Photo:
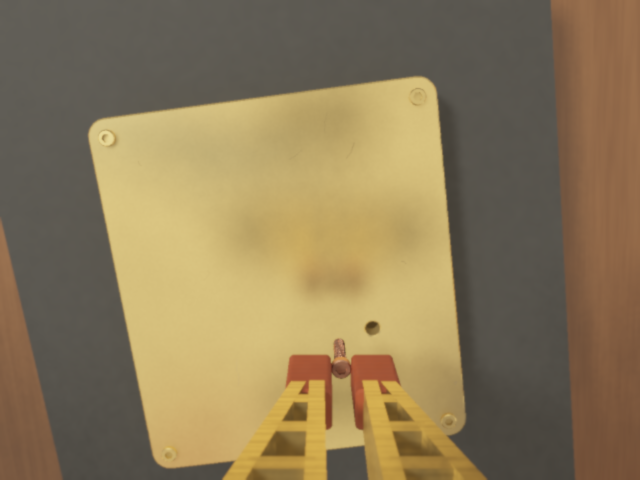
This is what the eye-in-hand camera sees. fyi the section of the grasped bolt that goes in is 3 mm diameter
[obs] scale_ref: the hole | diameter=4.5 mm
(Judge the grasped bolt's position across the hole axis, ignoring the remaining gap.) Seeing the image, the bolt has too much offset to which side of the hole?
The left

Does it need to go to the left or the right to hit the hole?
right

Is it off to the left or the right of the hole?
left

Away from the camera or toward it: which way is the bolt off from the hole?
toward

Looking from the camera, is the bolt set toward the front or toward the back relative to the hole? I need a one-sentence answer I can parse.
It is set toward the front.

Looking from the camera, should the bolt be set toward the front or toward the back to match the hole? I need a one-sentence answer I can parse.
It should be set toward the back.
